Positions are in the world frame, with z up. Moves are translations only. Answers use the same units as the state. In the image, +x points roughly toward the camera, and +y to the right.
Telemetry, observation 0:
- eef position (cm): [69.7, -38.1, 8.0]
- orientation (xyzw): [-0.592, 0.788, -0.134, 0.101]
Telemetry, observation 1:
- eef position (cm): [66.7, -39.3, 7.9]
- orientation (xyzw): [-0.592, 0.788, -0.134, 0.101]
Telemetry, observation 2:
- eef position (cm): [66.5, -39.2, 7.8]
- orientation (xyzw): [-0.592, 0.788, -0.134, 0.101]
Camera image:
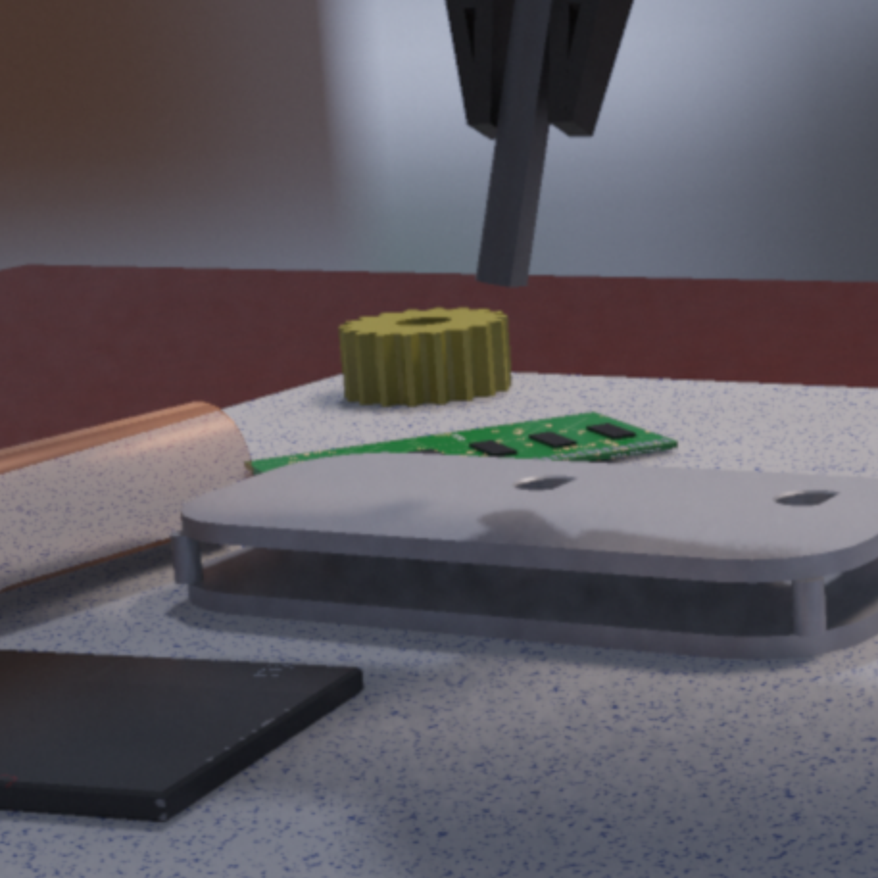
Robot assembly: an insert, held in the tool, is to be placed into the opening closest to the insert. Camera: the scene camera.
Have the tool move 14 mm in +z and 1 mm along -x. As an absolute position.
[66.4, -39.2, 9.2]
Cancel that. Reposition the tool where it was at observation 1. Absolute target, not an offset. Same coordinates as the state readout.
[66.7, -39.3, 7.9]
